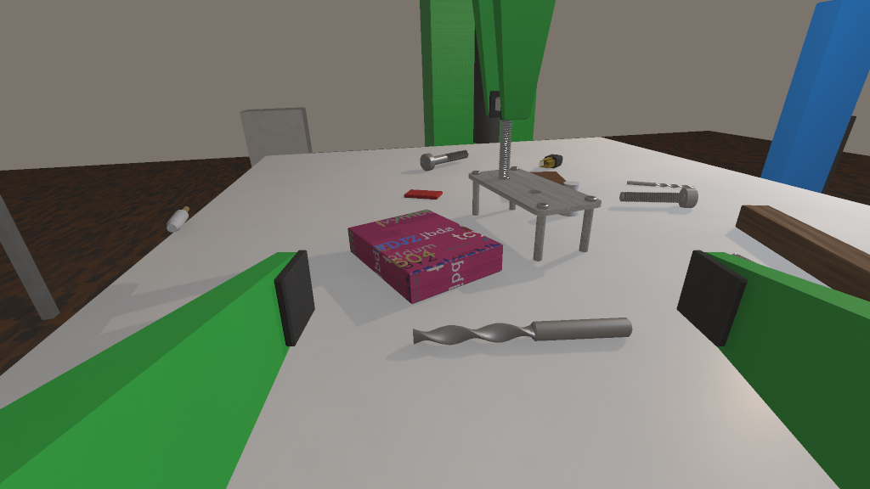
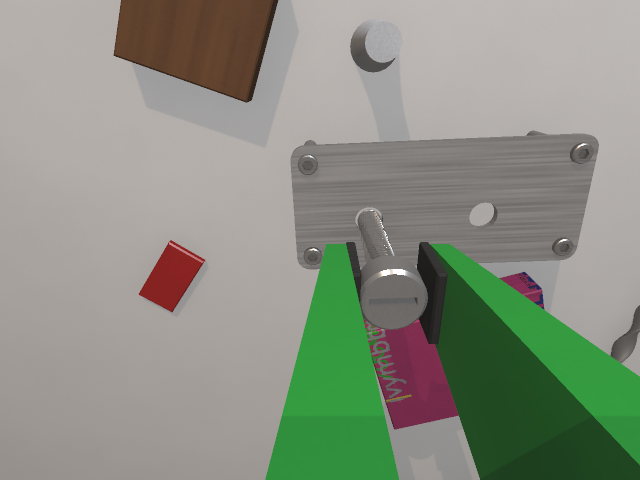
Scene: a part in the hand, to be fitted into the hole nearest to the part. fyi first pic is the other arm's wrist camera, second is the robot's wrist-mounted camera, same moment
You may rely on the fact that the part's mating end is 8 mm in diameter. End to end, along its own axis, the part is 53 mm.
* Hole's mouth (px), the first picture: (503, 178)
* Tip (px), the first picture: (503, 177)
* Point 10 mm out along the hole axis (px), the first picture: (504, 163)
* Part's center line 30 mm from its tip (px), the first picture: (505, 133)
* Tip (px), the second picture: (369, 220)
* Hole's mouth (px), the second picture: (369, 220)
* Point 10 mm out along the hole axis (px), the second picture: (372, 231)
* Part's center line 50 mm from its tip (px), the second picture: (391, 296)
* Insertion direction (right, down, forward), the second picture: [0.00, -0.39, 0.92]
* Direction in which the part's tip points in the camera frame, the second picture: [0.01, -0.38, 0.92]
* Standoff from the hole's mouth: 0.2 mm
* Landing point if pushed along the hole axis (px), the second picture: (368, 220)
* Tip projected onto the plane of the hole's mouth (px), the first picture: (503, 178)
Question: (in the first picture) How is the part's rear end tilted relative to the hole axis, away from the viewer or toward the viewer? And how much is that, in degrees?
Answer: Away, 1 degree
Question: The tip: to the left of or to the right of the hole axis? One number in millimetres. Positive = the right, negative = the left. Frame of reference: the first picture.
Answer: 0.1
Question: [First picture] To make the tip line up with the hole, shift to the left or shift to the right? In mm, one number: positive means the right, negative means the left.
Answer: -0.1
